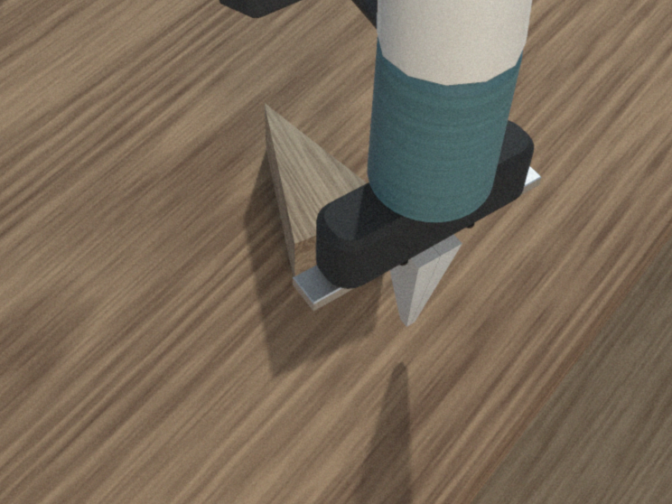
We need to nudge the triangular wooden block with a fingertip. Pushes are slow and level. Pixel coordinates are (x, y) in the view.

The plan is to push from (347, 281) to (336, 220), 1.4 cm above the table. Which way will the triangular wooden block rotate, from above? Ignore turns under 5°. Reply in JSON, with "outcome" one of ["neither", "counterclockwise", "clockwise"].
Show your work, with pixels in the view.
In the view, it goes mostly up.
The center of mass is at (315, 203).
The push's line passes right of the center of mass.
Pushing up, right of the center of mass, turns it counterclockwise.
Answer: {"outcome": "counterclockwise"}
